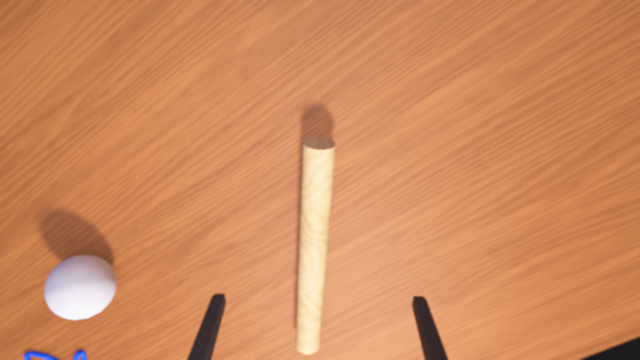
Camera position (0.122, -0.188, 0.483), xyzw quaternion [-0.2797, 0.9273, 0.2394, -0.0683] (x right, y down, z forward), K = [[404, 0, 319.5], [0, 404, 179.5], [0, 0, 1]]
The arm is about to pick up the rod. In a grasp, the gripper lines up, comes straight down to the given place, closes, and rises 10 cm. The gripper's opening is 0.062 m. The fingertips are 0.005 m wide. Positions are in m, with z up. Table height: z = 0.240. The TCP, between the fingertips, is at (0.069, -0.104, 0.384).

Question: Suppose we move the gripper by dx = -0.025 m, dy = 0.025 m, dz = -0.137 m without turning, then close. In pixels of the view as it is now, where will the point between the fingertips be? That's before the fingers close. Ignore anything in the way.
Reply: (331, 185)

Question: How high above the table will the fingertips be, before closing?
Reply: 0.007 m

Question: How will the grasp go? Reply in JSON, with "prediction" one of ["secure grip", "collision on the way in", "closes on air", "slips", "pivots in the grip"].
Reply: {"prediction": "secure grip"}
